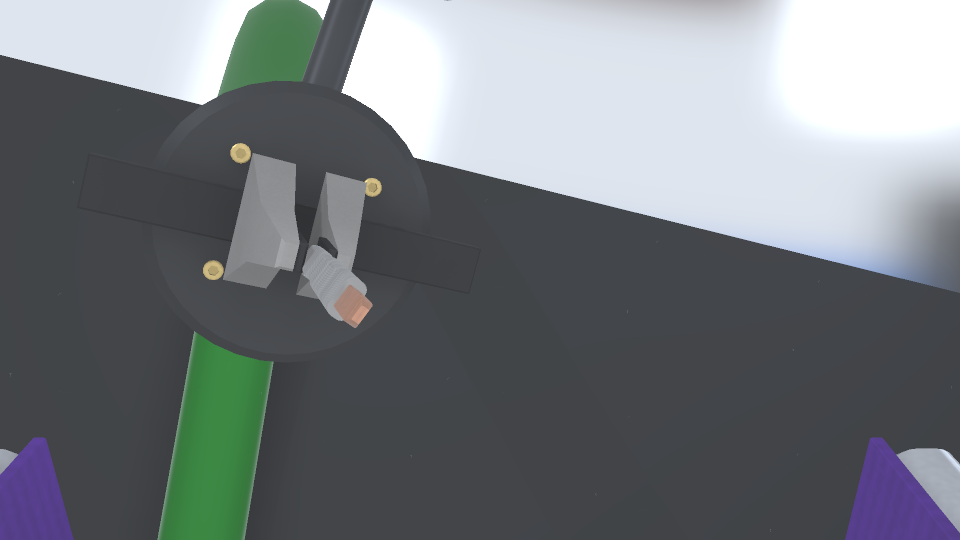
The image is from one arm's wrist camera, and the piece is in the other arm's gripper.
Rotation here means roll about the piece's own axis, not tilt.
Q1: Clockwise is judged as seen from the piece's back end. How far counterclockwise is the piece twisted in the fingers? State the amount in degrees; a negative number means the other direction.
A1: 23

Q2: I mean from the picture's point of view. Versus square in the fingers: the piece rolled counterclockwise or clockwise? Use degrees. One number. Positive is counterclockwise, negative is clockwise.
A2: -23

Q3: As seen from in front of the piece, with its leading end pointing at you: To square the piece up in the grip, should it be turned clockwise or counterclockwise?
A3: Counterclockwise

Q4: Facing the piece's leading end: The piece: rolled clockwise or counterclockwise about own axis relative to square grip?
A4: Clockwise
